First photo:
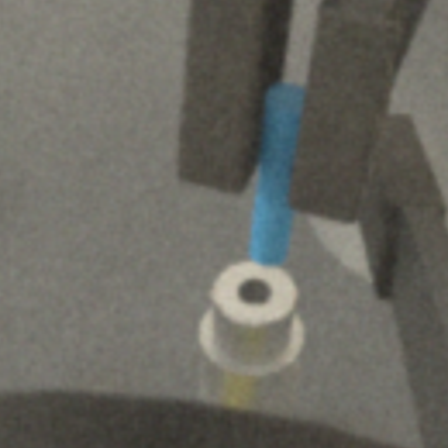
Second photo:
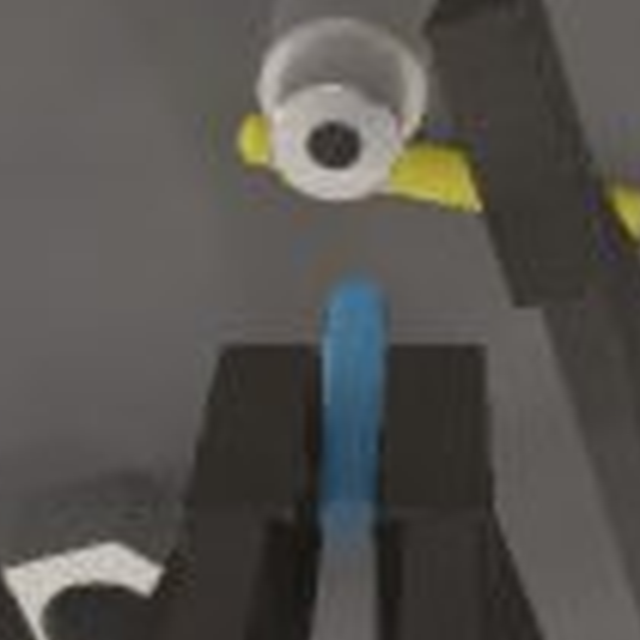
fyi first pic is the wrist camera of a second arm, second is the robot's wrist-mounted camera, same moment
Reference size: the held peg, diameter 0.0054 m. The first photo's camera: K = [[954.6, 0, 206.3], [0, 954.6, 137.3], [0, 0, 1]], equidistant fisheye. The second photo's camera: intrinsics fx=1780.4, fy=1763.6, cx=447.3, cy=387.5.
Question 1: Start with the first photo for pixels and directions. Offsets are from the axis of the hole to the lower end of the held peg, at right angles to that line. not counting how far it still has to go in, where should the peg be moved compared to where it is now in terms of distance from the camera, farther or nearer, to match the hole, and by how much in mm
farther, 7 mm
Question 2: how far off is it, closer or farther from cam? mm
closer, 7 mm
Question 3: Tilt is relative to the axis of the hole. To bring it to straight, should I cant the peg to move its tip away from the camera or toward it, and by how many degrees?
Tip toward the camera, 3°
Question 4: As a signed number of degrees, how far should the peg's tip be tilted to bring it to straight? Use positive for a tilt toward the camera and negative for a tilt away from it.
+3°
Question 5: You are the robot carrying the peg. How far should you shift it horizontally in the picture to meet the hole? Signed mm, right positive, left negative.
-2 mm
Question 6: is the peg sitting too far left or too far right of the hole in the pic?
too far right
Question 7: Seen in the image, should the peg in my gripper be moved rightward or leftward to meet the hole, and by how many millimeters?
Leftward, 2 mm
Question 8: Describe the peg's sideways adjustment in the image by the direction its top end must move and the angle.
Left, 2°
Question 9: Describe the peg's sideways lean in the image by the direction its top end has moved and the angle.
Right, 2°
